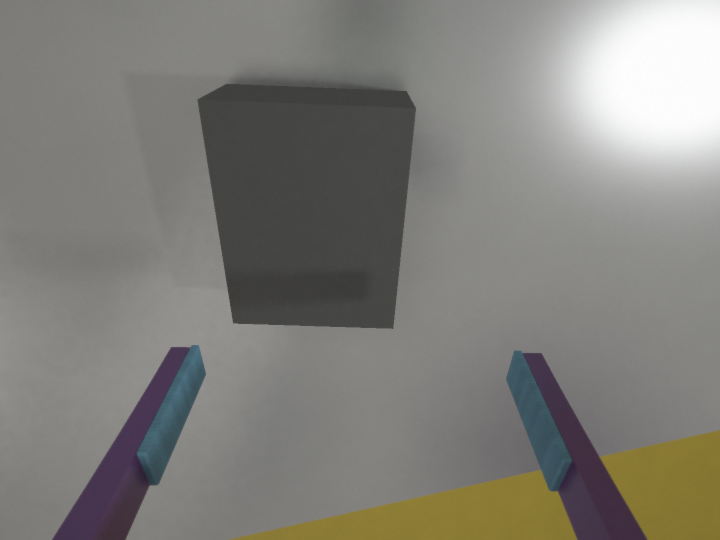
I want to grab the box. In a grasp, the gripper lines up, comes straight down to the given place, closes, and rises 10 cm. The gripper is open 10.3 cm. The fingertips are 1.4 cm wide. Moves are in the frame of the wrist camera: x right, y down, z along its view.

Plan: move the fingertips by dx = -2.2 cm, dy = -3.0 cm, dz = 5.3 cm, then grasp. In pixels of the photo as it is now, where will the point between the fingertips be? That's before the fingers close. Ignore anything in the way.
[309, 271]

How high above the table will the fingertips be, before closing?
2.8 cm

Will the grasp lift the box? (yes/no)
yes

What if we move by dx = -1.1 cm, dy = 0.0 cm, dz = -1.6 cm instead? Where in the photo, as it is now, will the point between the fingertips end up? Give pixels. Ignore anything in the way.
[320, 373]

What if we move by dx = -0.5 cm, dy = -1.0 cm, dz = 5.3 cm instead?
[347, 315]
